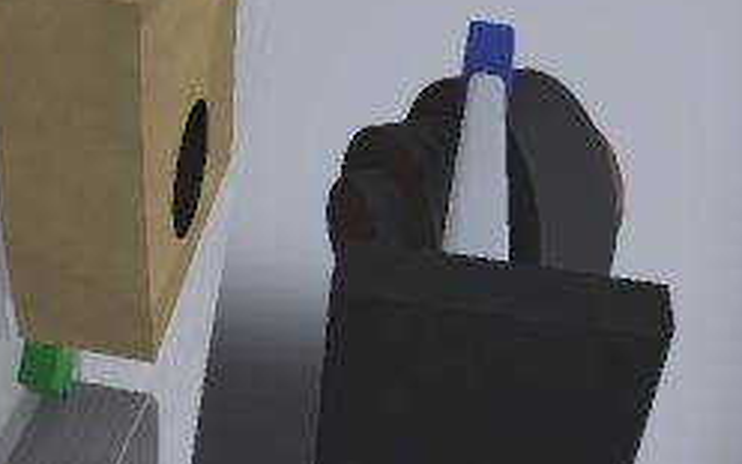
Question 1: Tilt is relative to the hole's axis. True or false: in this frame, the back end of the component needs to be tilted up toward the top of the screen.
False

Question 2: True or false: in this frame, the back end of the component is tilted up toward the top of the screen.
True

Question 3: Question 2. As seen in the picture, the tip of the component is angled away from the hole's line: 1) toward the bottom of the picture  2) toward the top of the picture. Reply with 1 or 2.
1

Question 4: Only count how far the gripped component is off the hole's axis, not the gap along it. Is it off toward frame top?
No

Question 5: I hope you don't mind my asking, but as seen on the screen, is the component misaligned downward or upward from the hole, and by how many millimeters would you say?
Downward, 6.0 mm

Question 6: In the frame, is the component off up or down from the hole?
down

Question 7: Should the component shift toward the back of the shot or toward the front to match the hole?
Toward the front

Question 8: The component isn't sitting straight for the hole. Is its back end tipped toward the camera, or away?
Away

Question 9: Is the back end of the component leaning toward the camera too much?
No

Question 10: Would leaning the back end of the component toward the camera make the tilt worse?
No
